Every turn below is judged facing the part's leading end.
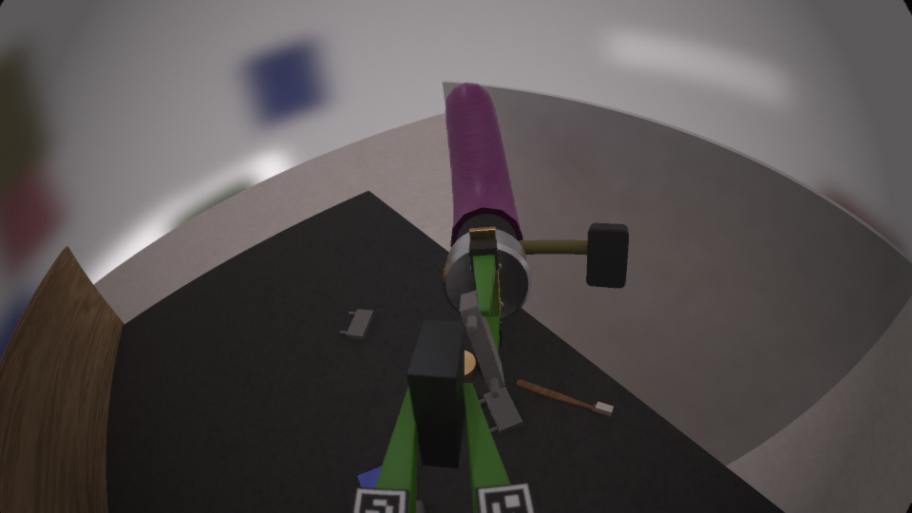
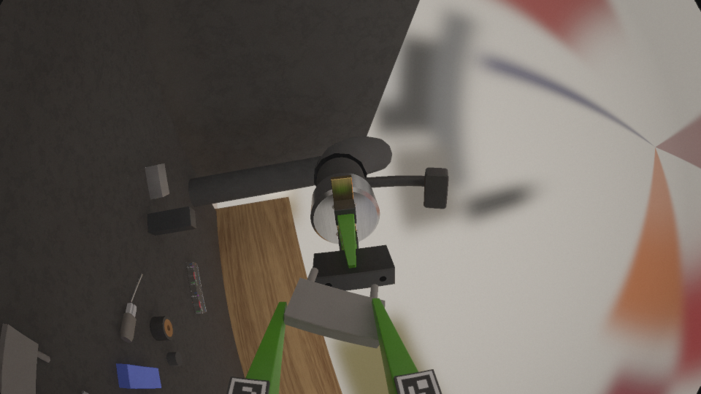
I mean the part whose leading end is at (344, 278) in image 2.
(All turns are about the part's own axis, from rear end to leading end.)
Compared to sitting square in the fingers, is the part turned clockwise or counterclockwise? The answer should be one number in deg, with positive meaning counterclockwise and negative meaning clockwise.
13
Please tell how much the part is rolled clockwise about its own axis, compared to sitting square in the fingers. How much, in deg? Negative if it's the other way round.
-13
